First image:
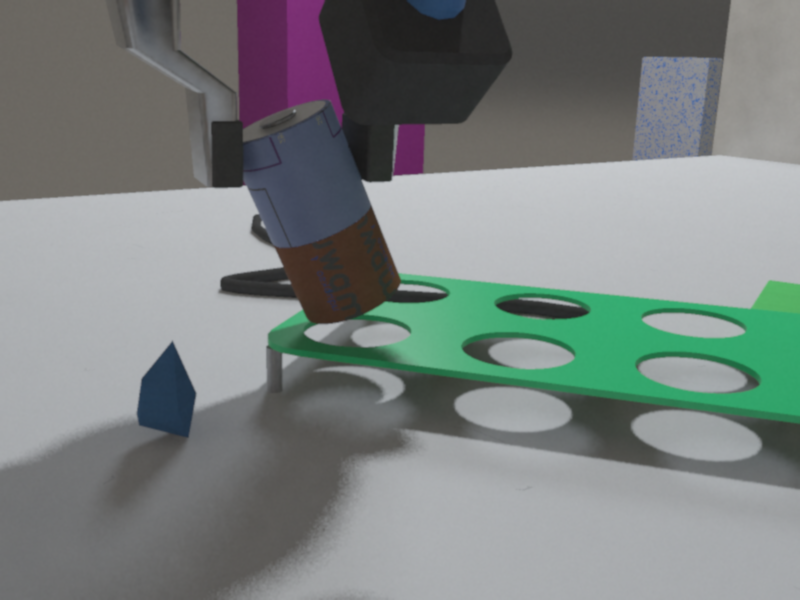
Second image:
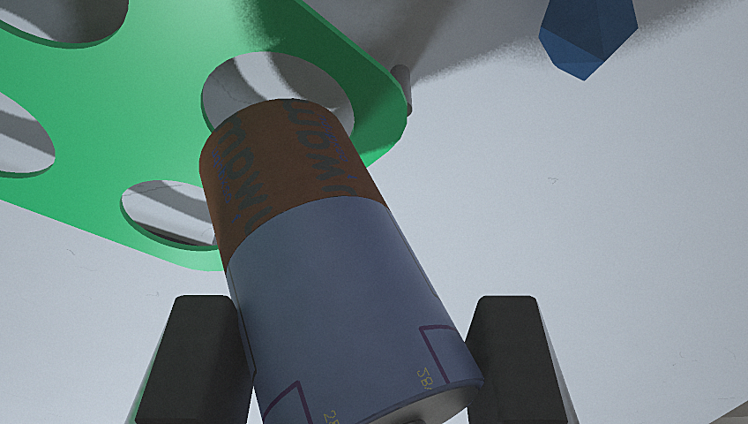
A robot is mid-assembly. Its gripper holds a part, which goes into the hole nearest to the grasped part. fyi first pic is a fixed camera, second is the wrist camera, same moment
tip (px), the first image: (353, 297)
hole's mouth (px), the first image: (357, 329)
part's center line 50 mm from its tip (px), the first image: (293, 155)
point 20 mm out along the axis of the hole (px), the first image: (358, 269)
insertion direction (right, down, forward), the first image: [-0.03, 0.96, 0.27]
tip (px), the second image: (276, 159)
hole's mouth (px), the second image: (279, 119)
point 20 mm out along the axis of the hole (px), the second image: (265, 184)
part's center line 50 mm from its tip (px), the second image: (360, 367)
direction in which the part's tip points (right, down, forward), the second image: [-0.39, -0.73, 0.56]
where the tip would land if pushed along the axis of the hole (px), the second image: (282, 129)
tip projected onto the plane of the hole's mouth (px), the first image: (353, 327)

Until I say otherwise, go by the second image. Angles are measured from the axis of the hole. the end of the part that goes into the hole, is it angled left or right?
left

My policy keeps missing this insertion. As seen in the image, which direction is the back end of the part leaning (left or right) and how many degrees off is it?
Right, 23 degrees

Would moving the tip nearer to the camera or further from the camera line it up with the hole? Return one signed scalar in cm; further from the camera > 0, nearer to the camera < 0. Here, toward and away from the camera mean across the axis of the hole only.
-0.28

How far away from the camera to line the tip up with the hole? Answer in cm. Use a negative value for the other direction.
-0.28

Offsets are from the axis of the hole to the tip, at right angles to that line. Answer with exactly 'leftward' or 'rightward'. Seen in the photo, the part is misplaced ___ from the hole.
rightward

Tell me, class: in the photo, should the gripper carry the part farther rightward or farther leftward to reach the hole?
It should carry it farther leftward.

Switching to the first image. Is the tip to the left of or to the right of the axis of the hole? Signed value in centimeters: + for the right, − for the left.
-0.15

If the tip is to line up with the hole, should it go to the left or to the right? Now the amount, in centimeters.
right, 0.15 cm
